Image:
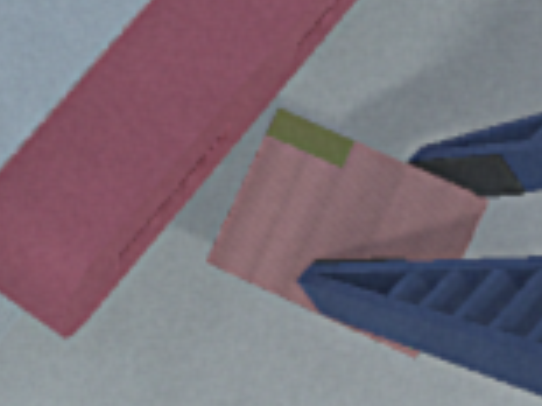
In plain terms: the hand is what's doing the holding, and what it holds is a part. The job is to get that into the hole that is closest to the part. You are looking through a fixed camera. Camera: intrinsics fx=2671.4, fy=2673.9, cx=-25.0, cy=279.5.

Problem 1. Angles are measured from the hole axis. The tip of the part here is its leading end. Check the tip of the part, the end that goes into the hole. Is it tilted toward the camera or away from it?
Toward the camera
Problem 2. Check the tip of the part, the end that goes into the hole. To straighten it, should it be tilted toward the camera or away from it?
Away from it
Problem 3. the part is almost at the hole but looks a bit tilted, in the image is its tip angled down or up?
its tip is angled down.
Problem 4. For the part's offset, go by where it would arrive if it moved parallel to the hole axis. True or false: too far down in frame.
False
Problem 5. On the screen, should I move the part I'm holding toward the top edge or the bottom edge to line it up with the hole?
bottom
